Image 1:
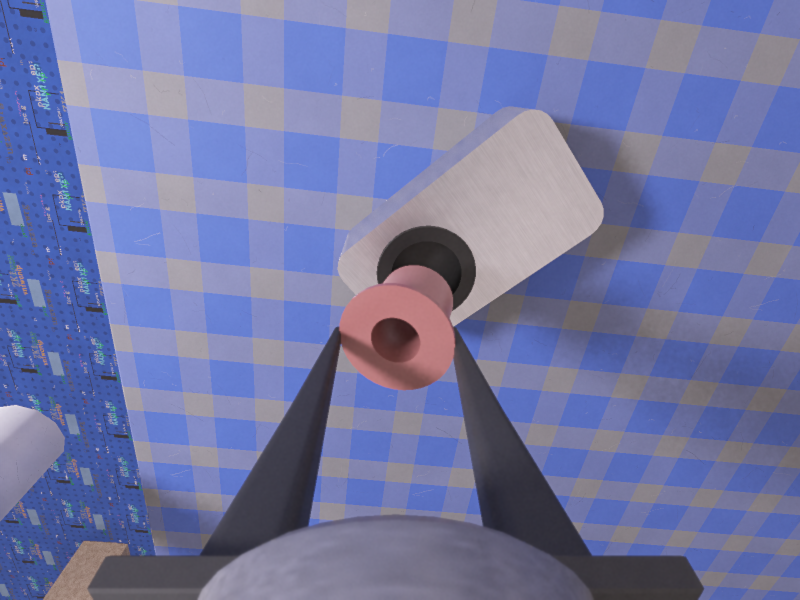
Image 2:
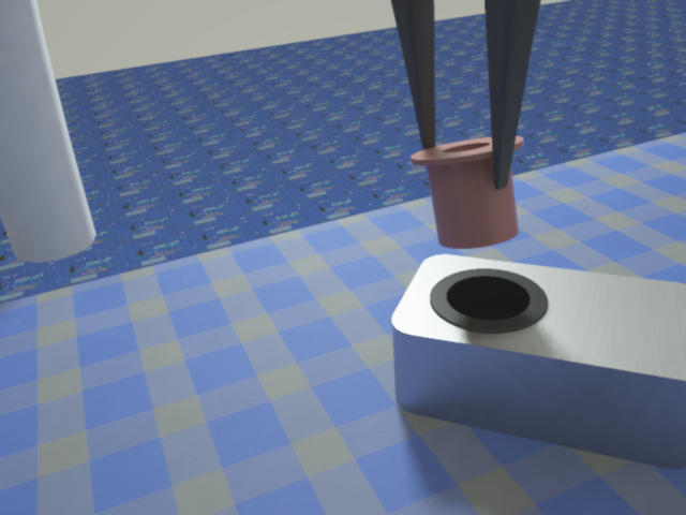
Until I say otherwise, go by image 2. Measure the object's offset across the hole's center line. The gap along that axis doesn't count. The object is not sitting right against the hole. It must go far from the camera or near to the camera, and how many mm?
Near to the camera, by 3.4 mm.
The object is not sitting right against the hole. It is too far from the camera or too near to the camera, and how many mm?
Too far from the camera, by 3.4 mm.
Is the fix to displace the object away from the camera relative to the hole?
No
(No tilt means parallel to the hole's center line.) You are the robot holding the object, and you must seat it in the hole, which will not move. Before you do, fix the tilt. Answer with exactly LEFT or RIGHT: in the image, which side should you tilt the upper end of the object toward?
RIGHT
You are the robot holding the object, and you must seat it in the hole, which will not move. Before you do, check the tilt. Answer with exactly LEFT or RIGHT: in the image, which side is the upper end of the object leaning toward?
LEFT
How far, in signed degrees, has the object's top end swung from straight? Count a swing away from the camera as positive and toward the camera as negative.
+12°
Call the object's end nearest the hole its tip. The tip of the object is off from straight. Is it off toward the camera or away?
toward
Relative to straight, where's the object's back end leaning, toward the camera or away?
It's leaning away from the camera.
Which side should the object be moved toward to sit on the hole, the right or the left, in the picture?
right
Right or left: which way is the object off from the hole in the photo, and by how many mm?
Left, 4.3 mm
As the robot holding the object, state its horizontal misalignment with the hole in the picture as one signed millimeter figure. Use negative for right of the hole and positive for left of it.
+4.3 mm
